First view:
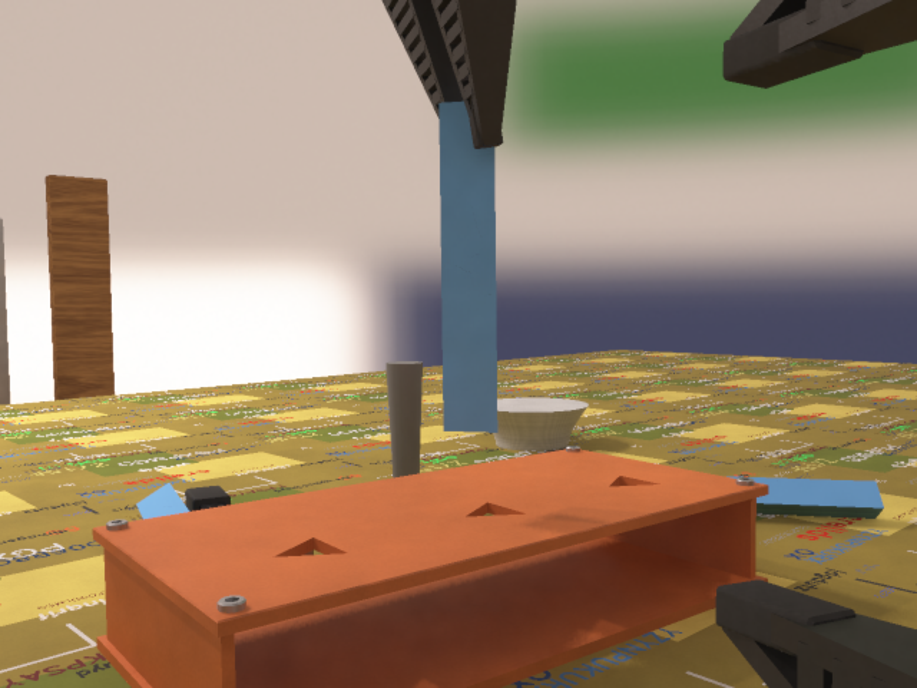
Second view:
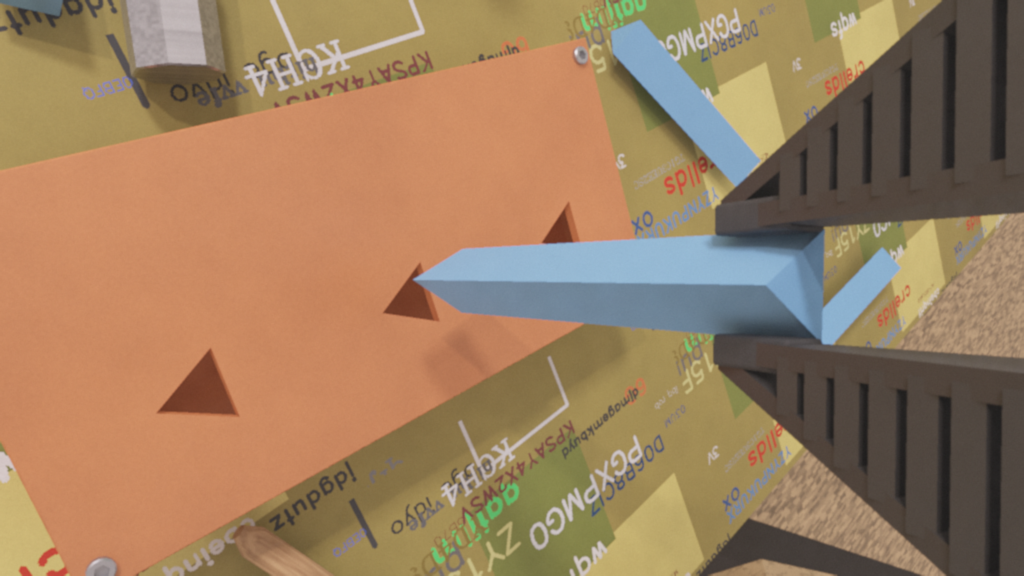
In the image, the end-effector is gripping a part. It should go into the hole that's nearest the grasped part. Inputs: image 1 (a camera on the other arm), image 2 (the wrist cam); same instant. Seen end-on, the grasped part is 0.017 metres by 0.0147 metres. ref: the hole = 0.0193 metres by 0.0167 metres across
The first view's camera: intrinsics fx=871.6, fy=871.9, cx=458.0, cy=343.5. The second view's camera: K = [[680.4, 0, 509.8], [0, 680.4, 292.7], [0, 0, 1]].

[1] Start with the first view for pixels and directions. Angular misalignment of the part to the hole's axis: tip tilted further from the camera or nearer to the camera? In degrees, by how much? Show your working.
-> If it were straight, the part would be seen about 81° from end-on
It's seen about 81° from end-on
Its rear end leans 81 - 81 = 0°
Final answer: 0 degrees
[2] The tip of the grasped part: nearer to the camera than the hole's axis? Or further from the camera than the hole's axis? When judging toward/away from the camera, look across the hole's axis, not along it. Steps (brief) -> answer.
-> The first view: tip at (474, 429), hole at (493, 510)
The second view: tip at (446, 280), hole at (414, 298)
Let g be the gap along the axis, d the offset away from the first view's camera, and s the offset to the right in the first view
s ≈ -5.6 mm
In the first view it looks 24.9 mm out along the axis: 0.97 g + 0.25 d = 24.9
In the second view it looks -5.3 mm across the axis (down is positive): -0.97 d + 0.25 s = -5.3
Solving: g = 24.6 mm, d = 4.0 mm
Final answer: Further
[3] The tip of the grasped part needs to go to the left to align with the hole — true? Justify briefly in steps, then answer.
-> Tip at (474, 429), hole at (493, 510)
Gap along the axis ≈ 24.6 mm
Pushed straight in, it lands at (475, 507)
Its miss has a component of 18.2 px to the left
Scale that way ≈ 3.23 px/mm
Offset = 18.2 / 3.23 = 5.6 mm
Final answer: No
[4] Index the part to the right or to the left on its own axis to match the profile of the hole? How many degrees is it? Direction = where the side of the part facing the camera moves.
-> Right, 22 degrees
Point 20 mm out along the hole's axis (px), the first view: (492, 446)
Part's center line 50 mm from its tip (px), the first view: (472, 268)
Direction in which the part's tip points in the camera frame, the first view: [0.01, 1.00, 0.06]
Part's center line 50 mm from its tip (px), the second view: (574, 282)
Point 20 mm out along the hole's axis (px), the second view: (450, 301)
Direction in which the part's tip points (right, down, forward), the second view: [-0.60, -0.02, 0.80]
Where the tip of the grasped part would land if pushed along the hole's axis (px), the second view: (402, 279)
